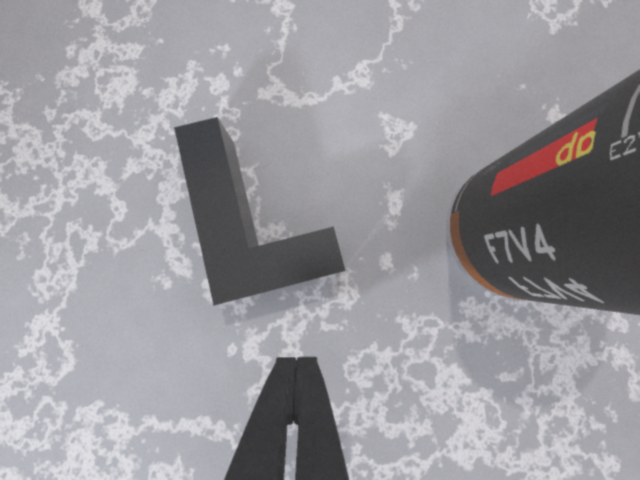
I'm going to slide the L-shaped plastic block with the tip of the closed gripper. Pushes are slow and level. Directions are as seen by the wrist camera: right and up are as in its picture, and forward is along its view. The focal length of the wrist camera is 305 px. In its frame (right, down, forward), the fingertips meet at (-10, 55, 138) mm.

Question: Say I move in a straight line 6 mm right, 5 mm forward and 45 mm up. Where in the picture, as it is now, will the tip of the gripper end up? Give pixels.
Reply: (309, 261)

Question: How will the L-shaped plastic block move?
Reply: It slides, and turns counterclockwise by about 10° (seen from above).

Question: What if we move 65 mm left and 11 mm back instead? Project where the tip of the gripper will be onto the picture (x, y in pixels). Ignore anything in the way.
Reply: (139, 372)
